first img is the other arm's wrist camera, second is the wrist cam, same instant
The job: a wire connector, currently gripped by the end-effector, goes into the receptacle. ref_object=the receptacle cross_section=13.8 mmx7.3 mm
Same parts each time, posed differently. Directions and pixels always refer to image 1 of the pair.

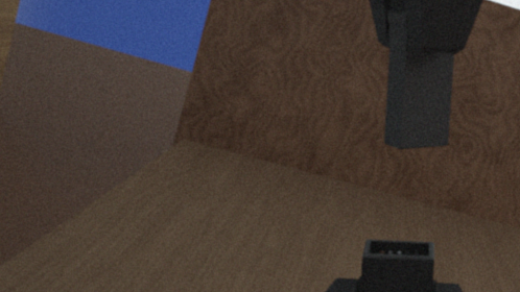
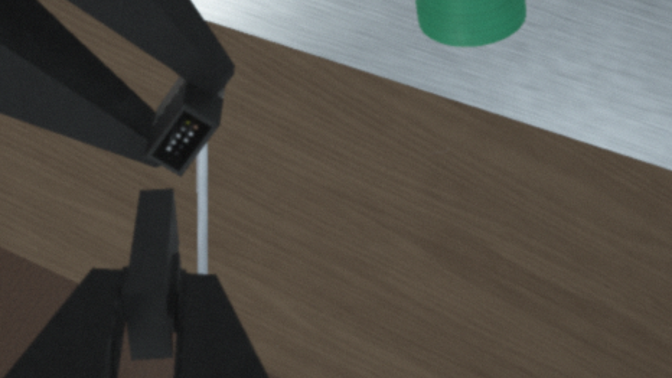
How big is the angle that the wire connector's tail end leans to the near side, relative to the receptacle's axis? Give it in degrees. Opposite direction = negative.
-4
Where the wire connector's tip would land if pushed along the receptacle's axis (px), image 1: [410, 249]

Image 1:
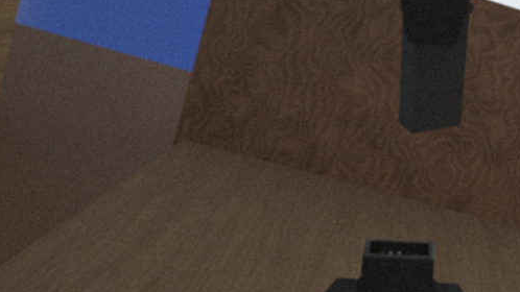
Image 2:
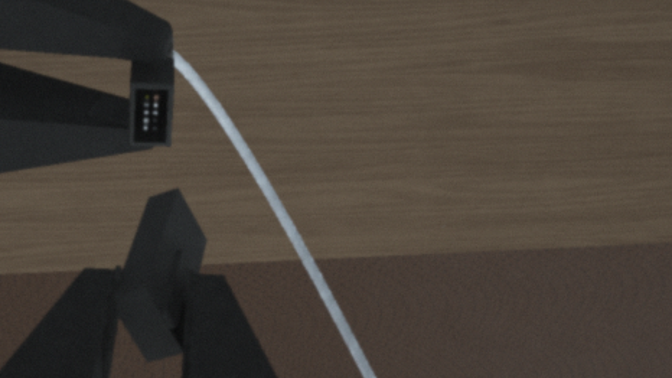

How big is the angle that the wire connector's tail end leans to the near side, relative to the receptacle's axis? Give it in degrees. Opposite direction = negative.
11
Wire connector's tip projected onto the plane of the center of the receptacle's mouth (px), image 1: [422, 239]

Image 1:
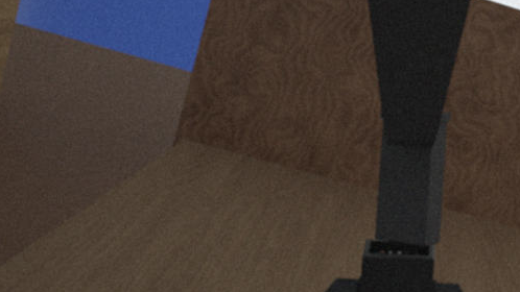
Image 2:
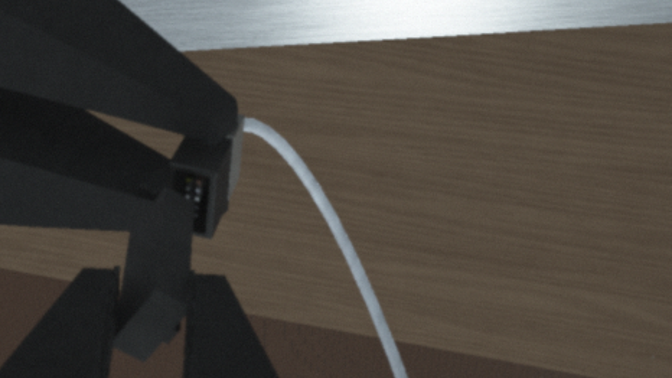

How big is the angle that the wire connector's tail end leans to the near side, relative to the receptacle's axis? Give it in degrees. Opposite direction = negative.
-15
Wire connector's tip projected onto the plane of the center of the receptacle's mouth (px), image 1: [406, 256]

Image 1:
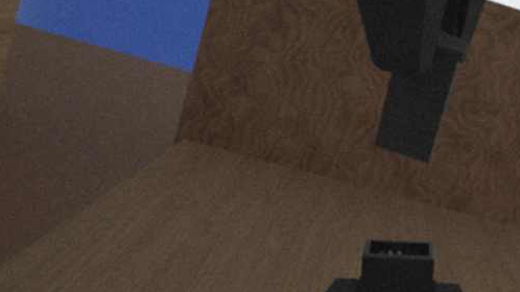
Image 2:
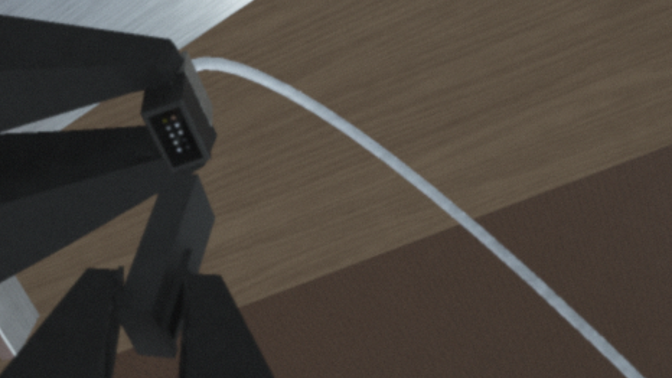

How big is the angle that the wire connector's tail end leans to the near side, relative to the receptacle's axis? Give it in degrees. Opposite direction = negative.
20
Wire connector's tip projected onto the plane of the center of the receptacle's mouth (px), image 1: [399, 240]
